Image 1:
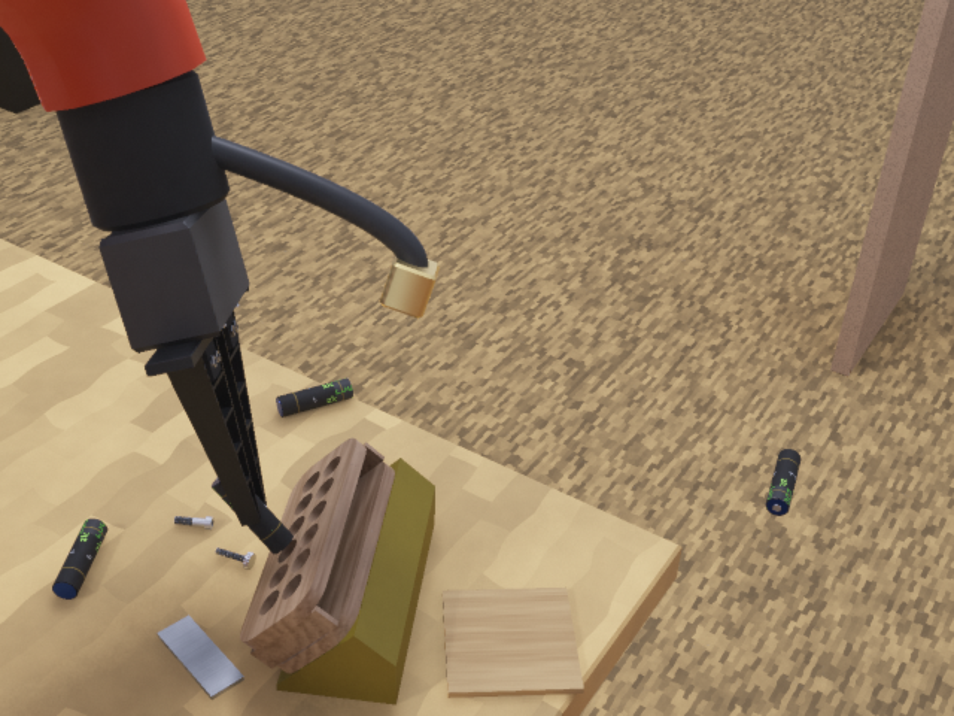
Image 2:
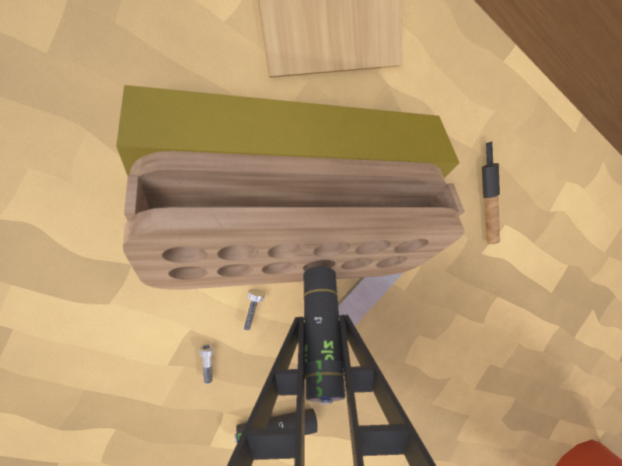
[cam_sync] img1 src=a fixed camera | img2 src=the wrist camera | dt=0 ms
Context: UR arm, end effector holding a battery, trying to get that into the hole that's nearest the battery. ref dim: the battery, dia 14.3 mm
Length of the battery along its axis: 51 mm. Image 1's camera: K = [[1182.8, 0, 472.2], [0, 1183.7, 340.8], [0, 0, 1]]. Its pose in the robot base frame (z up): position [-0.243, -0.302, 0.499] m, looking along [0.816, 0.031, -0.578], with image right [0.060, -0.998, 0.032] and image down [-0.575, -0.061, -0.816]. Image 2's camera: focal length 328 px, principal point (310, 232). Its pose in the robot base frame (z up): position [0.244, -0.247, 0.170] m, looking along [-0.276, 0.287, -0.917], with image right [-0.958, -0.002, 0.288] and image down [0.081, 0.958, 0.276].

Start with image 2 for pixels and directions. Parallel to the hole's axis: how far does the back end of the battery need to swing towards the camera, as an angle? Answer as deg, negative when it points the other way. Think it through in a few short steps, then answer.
If it were straight, the battery would be seen about 72° from end-on
It's seen about 64° from end-on
Its back end leans 72 - 64 = 8° closer to the camera, so its tip points farther from the camera
Answer: -8

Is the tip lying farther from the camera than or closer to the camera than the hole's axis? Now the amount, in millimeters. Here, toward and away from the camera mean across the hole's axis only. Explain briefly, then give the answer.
Image 2: tip at (319, 273), hole at (319, 266)
Image 1: tip at (283, 545), hole at (287, 551)
Let g be the gap along the axis, d the offset away from image 2's camera, and s the offset to the right in image 2
s ≈ -0.4 mm
In image 2 it looks 3.1 mm out along the axis: 0.94 g + 0.33 d = 3.1
In image 1 it looks -1.4 mm across the axis (down is positive): 0.9 d + 0.43 s = -1.4
Solving: g = 3.8 mm, d = -1.4 mm
Answer: Closer, 1.4 mm

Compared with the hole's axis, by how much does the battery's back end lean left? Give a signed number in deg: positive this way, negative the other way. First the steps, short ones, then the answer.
Tip at (319, 273)
50 mm back along its center line: (325, 399)
If it were straight, that would be at (341, 399)
The difference has a component of 14.9 px left
At about 2.73 px/mm, that's 14.9 / 2.73 = 5.5 mm
Its back end leans asin(5.5 / 50) = 6° that way, so its tip points right
Answer: +6

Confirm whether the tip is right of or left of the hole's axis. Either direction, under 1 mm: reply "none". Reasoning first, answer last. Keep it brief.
Tip at (319, 273), hole at (319, 266)
Gap along the axis ≈ 3.8 mm
Pushed straight in, it lands at (318, 265)
Its miss has a component of 0.9 px left
Scale that way ≈ 2.24 px/mm
Offset = 0.9 / 2.24 = 0.4 mm
Answer: none
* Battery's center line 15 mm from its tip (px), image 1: (265, 525)
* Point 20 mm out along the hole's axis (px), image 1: (258, 529)
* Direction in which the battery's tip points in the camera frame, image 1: [0.61, 0.75, 0.25]
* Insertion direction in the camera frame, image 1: [0.71, 0.62, 0.33]
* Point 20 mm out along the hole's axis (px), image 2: (326, 310)
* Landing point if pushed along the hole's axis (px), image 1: (288, 549)
